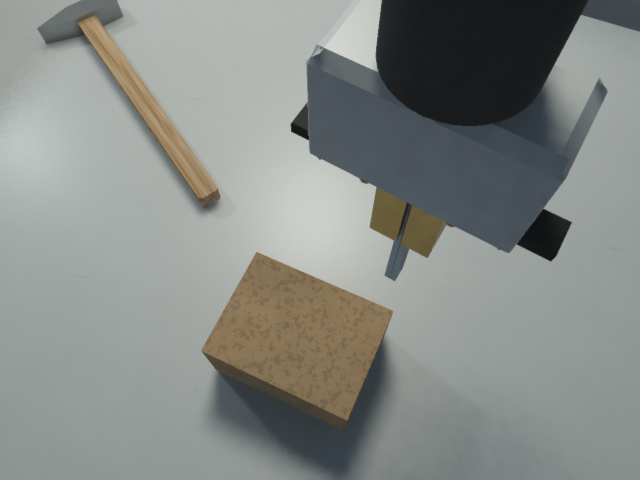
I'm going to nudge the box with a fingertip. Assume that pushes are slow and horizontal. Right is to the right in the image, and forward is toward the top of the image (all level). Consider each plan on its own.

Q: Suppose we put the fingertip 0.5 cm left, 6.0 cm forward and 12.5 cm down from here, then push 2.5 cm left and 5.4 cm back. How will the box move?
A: It slides, and turns clockwise by about 10° (seen from above).

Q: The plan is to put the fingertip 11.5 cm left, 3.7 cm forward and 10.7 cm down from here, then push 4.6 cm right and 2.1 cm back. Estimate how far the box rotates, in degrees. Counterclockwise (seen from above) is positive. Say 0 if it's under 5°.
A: -8

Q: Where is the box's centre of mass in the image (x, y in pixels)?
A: (300, 341)

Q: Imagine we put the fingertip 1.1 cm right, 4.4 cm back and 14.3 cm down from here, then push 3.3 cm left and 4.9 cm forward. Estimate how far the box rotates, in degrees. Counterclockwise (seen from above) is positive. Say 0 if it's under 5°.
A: 19

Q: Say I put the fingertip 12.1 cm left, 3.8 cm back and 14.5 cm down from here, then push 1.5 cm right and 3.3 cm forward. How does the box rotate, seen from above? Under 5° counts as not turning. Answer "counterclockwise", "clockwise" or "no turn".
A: clockwise

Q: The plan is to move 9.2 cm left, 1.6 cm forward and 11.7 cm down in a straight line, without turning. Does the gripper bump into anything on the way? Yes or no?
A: Yes
